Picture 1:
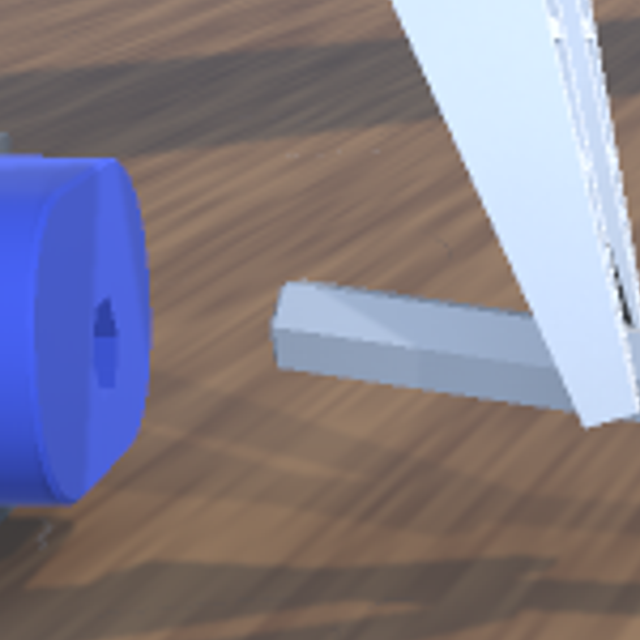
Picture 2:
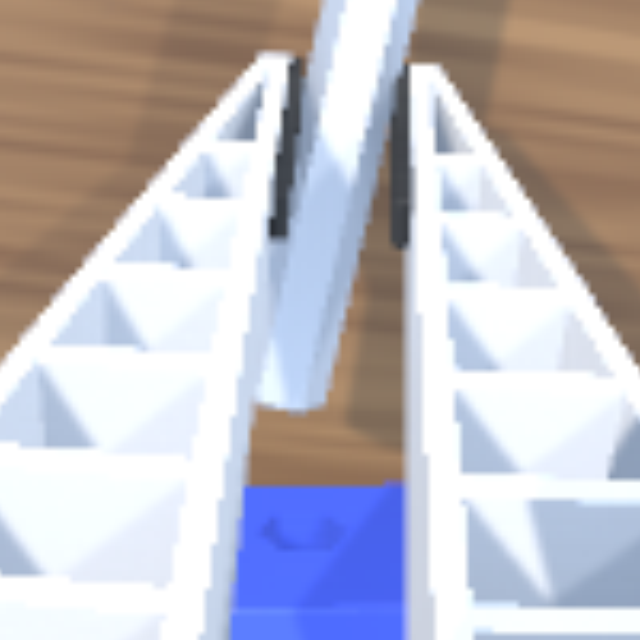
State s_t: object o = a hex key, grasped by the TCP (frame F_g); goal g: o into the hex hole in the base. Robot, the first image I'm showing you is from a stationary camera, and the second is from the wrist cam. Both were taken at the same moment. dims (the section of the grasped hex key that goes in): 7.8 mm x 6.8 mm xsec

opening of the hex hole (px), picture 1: (105, 348)
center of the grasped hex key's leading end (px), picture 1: (285, 322)
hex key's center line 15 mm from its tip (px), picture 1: (463, 349)
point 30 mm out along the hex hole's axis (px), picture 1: (481, 351)
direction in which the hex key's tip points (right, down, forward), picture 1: [-0.97, -0.16, 0.18]
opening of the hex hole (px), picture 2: (303, 531)
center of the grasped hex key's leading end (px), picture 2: (280, 399)
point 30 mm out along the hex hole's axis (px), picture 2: (309, 220)
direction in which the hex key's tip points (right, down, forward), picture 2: [-0.23, 0.97, 0.12]
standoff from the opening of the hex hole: 14 mm
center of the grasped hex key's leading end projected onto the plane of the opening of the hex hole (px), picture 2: (278, 540)
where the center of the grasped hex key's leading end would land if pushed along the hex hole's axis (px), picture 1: (111, 321)
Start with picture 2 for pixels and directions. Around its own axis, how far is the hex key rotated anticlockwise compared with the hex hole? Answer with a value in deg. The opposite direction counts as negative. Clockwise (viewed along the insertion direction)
-7
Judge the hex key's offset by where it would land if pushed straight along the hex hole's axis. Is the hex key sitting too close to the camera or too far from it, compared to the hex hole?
Too close
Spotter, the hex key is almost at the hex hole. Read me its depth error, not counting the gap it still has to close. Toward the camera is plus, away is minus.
+2 mm
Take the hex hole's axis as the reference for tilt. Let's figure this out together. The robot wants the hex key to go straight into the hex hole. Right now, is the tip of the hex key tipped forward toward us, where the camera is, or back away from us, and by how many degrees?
Forward toward us, 6 degrees.
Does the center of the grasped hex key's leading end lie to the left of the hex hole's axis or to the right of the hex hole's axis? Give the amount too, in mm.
left, 2 mm
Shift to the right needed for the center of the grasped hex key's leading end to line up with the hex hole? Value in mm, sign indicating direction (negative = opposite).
2
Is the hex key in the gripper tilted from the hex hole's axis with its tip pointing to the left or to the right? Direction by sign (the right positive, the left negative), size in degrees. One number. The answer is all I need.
-11
